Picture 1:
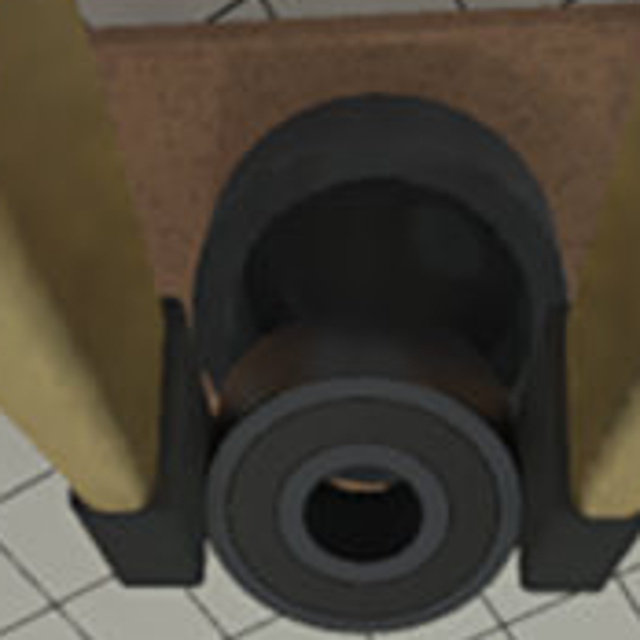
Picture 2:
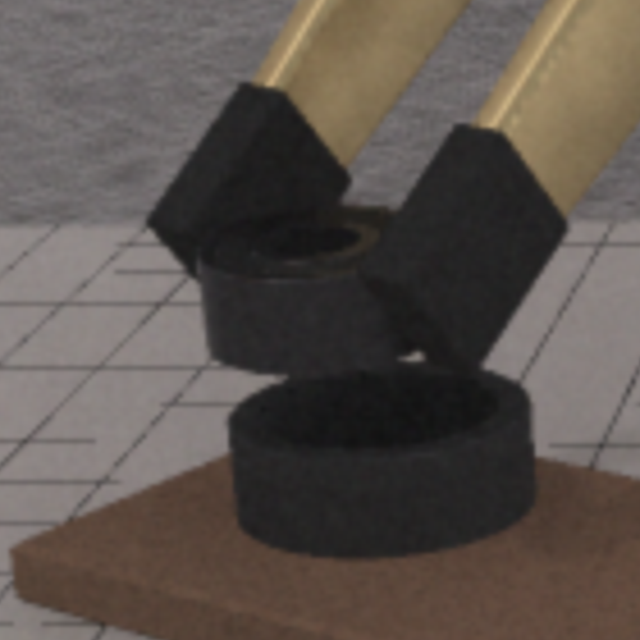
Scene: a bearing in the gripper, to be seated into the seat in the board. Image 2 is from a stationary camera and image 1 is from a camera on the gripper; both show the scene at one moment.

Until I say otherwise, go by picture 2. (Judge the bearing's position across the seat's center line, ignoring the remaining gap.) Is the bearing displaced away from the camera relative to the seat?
No

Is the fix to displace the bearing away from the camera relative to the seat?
Yes

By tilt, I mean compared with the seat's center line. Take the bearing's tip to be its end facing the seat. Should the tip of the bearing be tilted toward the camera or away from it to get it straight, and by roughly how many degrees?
Toward the camera, 2.3°

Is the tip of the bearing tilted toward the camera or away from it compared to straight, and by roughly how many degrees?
Away from the camera, 2.3°

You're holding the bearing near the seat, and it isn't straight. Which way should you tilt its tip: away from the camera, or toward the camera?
toward

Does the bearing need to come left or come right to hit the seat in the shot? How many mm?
Right, 7 mm

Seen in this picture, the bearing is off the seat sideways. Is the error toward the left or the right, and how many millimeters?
Toward the left, 7 mm
